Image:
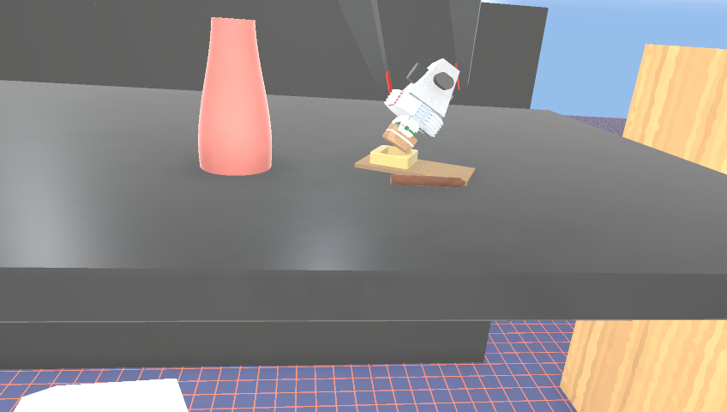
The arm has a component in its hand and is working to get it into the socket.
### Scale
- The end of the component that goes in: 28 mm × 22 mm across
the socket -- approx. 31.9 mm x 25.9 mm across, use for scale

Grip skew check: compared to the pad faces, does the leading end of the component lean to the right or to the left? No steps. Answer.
Left

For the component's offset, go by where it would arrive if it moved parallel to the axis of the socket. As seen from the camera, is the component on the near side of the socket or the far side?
near

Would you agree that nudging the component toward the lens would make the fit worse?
Yes

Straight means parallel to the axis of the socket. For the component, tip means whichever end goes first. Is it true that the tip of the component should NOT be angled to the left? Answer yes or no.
yes

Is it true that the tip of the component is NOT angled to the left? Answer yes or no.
no

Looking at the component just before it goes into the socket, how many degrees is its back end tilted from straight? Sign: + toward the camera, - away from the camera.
-17°

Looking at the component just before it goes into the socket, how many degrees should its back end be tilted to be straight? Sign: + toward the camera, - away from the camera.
+17°

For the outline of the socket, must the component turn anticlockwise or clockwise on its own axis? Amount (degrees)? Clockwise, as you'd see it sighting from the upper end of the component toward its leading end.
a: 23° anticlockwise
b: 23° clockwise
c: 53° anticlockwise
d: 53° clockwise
b

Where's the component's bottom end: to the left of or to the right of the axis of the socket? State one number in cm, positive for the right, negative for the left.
-0.23

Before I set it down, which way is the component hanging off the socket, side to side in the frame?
Left

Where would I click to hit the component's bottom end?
[392, 143]

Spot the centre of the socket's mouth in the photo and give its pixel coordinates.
[394, 151]

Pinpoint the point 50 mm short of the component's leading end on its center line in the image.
[431, 86]

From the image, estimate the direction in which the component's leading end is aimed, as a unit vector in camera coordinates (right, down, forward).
[-0.57, 0.82, 0.07]

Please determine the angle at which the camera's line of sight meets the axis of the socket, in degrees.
77°

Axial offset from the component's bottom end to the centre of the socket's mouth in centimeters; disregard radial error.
2.30 cm

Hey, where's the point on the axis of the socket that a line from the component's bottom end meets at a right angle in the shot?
[397, 125]

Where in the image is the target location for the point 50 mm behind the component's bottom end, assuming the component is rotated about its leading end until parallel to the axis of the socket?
[398, 73]

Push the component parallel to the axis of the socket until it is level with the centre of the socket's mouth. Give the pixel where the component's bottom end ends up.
[389, 173]
